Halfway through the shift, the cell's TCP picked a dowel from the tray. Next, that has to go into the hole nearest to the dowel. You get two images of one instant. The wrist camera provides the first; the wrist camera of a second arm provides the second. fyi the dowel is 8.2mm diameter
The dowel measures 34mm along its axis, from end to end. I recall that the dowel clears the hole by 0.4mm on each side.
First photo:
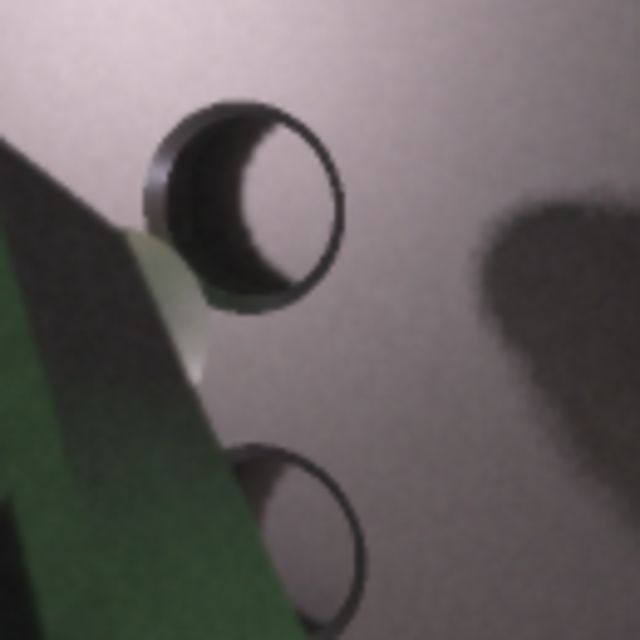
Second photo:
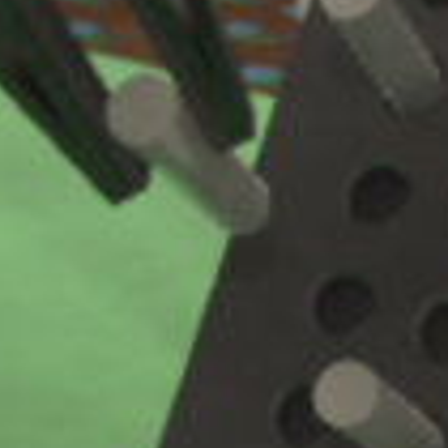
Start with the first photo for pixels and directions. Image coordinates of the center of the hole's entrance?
[242, 207]
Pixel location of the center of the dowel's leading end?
[164, 315]
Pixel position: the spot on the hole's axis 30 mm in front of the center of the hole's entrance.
[11, 261]
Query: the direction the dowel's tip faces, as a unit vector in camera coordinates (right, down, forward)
[0.48, 0.10, 0.87]
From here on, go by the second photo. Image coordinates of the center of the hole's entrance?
[340, 302]
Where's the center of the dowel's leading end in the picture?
[252, 216]
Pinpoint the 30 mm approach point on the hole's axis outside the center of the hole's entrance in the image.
[258, 227]
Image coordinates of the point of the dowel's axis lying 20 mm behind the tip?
[192, 158]
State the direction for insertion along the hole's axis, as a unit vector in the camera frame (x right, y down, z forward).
[0.28, 0.19, 0.94]
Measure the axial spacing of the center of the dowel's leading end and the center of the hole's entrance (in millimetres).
24.2
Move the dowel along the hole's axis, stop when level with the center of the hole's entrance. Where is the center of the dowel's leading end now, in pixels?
[318, 277]
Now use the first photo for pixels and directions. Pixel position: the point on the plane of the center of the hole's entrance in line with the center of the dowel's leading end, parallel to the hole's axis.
[332, 263]
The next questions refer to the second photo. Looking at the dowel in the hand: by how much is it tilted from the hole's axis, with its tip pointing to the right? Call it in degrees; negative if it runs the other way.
-3
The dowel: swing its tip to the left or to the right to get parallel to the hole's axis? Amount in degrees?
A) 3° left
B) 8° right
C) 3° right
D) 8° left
C
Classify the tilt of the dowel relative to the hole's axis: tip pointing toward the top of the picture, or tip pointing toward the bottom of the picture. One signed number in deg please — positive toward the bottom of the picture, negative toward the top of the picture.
-2
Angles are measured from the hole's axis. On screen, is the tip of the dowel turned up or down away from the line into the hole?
up
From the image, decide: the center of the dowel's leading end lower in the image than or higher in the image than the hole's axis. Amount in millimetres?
4.1 mm higher
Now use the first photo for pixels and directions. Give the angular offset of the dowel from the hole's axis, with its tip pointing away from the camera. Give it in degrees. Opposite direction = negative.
-3
